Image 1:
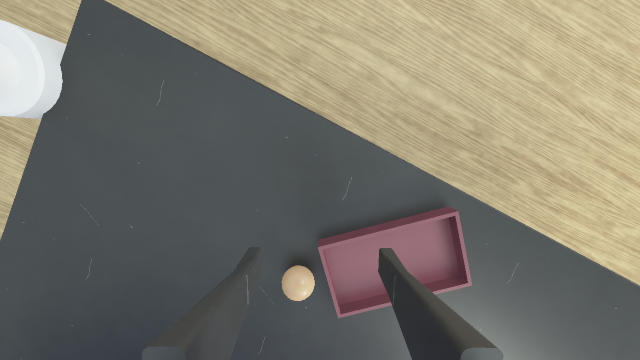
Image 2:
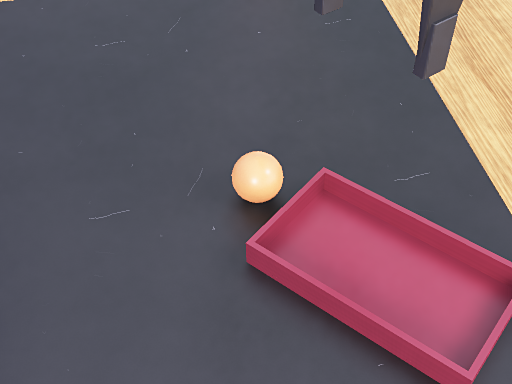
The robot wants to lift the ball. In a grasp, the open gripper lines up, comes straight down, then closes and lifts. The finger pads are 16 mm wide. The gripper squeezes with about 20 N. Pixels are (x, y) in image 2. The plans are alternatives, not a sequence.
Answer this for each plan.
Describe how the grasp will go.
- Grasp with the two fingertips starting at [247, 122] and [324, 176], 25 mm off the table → The fingers miss it, and close on air.
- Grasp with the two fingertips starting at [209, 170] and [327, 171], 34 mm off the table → It slips out as the fingers close.
